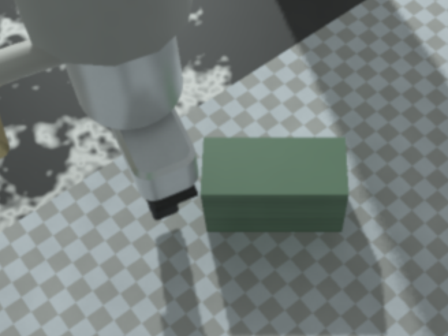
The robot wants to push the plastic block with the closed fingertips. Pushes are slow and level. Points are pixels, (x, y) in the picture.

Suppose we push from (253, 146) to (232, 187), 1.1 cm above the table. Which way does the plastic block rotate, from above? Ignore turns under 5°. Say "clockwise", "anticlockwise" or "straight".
anticlockwise

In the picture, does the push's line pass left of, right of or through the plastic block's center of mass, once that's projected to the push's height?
Left of it

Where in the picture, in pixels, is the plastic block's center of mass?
(274, 185)
